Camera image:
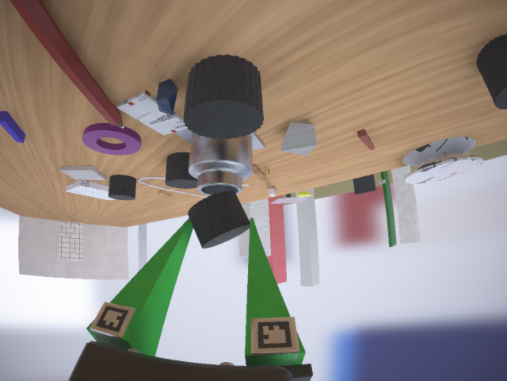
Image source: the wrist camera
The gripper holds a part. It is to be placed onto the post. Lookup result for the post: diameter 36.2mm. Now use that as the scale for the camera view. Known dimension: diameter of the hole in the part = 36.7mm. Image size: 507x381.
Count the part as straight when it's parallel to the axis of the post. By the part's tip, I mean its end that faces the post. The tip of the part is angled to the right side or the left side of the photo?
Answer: It is angled to the left side.

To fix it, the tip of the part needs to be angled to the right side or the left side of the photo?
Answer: It needs to be angled to the right side.

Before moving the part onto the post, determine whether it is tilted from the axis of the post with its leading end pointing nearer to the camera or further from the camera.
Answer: further

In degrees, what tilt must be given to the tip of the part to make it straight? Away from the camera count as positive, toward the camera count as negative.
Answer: -6°

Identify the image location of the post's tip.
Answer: x=219, y=190

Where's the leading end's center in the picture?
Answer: x=212, y=204

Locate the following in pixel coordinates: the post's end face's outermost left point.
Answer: x=197, y=189

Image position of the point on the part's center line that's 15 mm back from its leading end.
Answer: x=219, y=221

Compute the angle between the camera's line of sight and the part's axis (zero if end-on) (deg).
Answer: 72

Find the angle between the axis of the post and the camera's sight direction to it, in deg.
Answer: 74

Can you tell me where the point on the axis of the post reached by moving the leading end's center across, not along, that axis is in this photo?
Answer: x=219, y=204

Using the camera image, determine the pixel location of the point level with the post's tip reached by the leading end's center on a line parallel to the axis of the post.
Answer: x=212, y=190
